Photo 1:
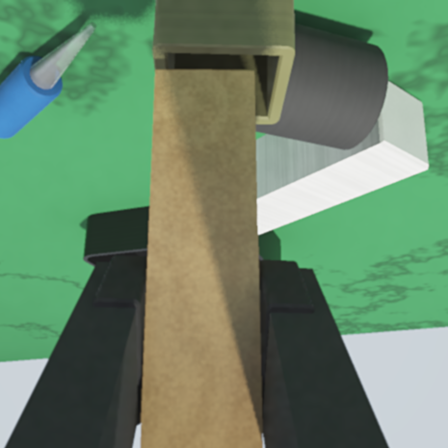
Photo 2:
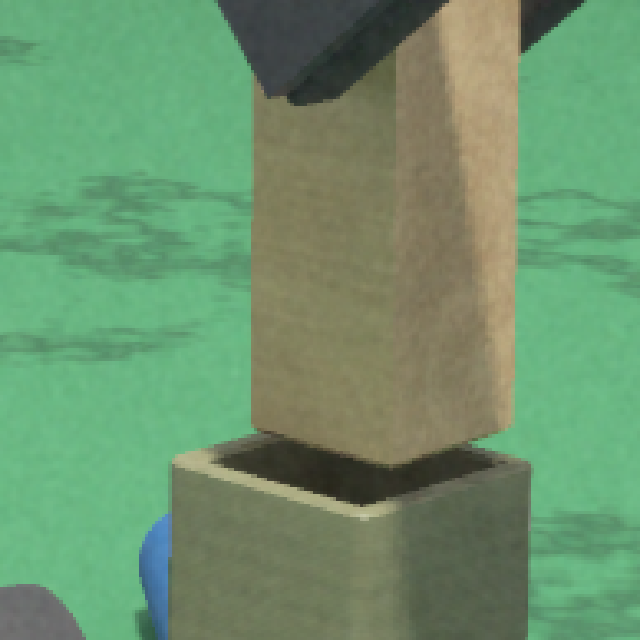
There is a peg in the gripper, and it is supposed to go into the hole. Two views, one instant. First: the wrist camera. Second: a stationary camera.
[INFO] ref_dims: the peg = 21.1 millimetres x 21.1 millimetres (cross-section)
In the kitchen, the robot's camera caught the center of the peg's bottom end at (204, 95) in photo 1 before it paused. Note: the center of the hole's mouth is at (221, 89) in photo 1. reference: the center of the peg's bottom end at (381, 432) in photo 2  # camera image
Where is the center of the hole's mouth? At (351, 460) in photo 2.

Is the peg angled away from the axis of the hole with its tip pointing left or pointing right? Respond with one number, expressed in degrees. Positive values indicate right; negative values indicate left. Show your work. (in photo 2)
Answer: Tip at (381, 432)
30 mm back along its center line: (384, 172)
If it were straight, that would be at (388, 171)
The difference has a component of 3.8 px left
At about 8.91 px/mm, that's 3.8 / 8.91 = 0.4 mm
Its back end leans asin(0.4 / 30) = 1° that way, so its tip points right
Answer: 1
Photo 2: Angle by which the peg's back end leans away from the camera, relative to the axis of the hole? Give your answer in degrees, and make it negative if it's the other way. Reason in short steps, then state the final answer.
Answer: Tip at (381, 432)
30 mm back along its center line: (384, 172)
If it were straight, that would be at (388, 171)
The difference has a component of 0.9 px toward the camera
At about 1.88 px/mm, that's 0.9 / 1.88 = 0.5 mm
Its back end leans asin(0.5 / 30) = 1° that way, so its tip points away from the camera
Answer: -1
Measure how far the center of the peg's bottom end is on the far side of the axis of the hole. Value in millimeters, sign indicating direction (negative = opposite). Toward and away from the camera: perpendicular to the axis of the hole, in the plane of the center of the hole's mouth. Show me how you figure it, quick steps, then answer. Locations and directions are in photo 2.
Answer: Photo 2: tip at (381, 432), hole at (351, 460)
Photo 1: tip at (204, 95), hole at (221, 89)
Let g be the gap along the axis, d the offset away from photo 2's camera, and s the offset to the right in photo 2
s ≈ 3.3 mm
In photo 2 it looks 3.2 mm out along the axis: 0.96 g + 0.28 d = 3.2
In photo 1 it looks -3.9 mm across the axis (right is positive): -0.77 d - 0.63 s = -3.9
Solving: g = 2.6 mm, d = 2.4 mm
Answer: 2.4
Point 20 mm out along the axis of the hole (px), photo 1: (219, 166)
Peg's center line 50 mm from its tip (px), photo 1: (202, 308)
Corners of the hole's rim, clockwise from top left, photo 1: (167, 54), (279, 57), (267, 118), (171, 116)
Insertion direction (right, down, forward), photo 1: [0.03, -0.95, 0.32]
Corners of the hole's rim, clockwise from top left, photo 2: (201, 458), (342, 418), (501, 461), (361, 505)
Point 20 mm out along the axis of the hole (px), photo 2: (355, 286)
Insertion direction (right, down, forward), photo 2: [-0.02, 0.99, 0.13]
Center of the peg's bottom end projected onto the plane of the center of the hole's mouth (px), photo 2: (381, 455)
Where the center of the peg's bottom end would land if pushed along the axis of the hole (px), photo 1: (204, 85)
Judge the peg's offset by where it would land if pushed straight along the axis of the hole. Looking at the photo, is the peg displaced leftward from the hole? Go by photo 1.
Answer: Yes
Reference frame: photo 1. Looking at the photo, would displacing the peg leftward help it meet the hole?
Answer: No
